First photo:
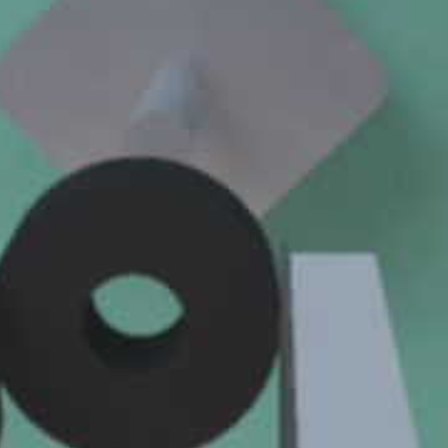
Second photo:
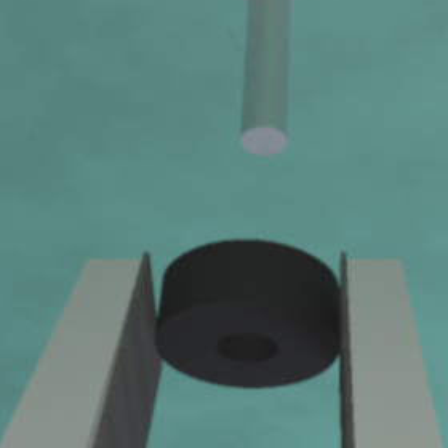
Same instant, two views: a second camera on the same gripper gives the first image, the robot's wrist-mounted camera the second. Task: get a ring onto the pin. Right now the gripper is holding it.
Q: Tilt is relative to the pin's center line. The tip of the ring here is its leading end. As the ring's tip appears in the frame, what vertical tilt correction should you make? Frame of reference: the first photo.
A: Tip tilted down

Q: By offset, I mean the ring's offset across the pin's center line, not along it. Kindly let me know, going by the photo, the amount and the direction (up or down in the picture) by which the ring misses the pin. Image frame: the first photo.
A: Down, 6.7 mm
